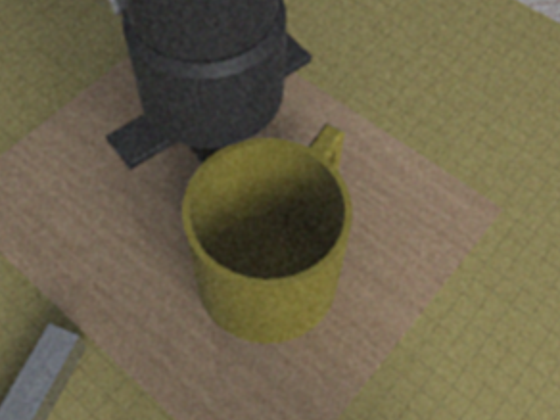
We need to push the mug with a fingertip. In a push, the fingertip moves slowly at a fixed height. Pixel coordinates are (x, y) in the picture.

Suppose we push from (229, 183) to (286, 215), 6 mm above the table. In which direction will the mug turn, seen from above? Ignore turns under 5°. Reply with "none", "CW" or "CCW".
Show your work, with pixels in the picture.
In the picture, it goes mostly right.
The center of mass is at (272, 241). Projected to the push's height, it's at (272, 262).
The push's line passes above the center of mass.
Pushing right, above the center of mass, turns it clockwise.
Answer: CW
